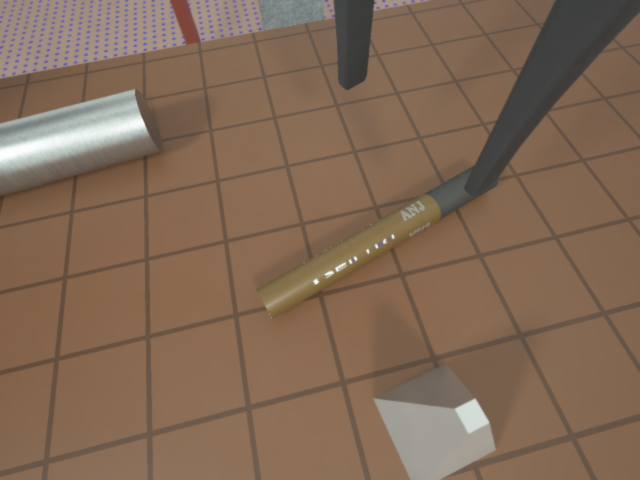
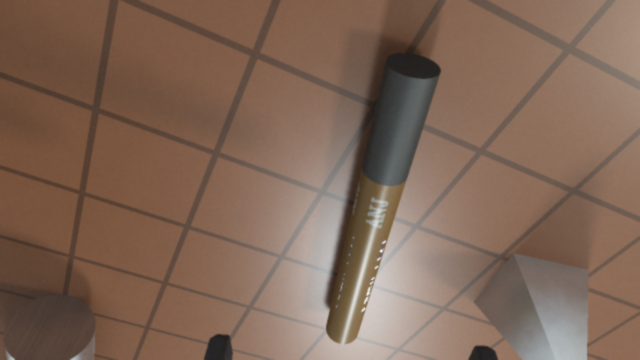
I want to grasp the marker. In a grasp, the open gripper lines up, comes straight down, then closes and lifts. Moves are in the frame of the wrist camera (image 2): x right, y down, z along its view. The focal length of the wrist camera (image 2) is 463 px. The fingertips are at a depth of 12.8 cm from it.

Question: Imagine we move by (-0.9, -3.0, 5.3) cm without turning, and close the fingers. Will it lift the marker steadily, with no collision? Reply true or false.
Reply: true
